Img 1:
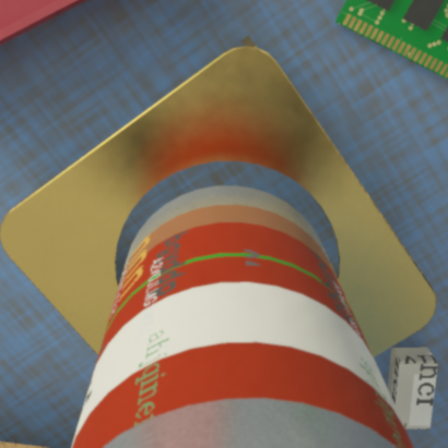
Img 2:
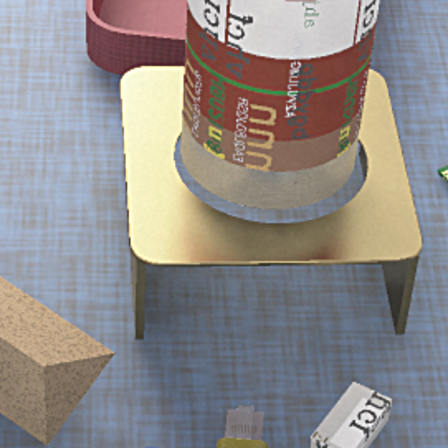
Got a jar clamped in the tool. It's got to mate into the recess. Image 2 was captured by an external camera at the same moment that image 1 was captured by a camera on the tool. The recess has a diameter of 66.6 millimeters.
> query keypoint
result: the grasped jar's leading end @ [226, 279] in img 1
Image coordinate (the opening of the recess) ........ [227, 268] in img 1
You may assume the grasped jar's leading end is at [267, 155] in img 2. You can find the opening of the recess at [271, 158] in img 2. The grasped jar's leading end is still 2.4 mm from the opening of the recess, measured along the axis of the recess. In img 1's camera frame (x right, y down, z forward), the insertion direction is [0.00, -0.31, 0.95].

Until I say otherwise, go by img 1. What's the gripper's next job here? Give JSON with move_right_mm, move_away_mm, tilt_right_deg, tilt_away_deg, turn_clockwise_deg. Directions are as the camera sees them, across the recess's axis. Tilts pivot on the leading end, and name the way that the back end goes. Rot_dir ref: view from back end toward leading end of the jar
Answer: {"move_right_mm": 0.5, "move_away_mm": -2.2, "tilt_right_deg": 0, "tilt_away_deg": 0, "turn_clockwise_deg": 0}
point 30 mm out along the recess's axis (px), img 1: [230, 320]
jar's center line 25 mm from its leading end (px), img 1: [229, 322]
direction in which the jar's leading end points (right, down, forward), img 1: [-0.01, -0.31, 0.95]
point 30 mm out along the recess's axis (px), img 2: [277, 86]
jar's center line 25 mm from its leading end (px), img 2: [273, 95]
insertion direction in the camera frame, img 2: [-0.06, 0.65, 0.76]
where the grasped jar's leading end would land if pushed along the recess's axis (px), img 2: [267, 161]
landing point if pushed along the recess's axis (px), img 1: [226, 275]
